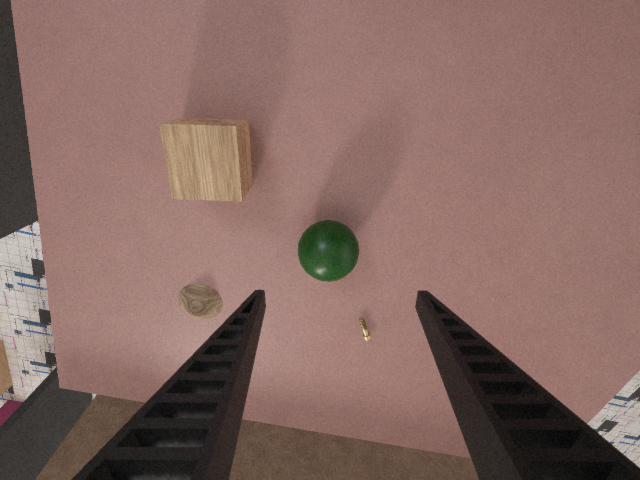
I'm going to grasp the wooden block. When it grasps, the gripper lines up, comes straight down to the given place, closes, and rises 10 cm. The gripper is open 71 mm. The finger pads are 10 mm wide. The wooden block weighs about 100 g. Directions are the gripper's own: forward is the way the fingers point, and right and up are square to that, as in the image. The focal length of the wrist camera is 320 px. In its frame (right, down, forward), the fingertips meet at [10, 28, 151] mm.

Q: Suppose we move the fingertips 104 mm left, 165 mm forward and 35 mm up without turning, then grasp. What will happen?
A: It's held firmly, and lifts cleanly.
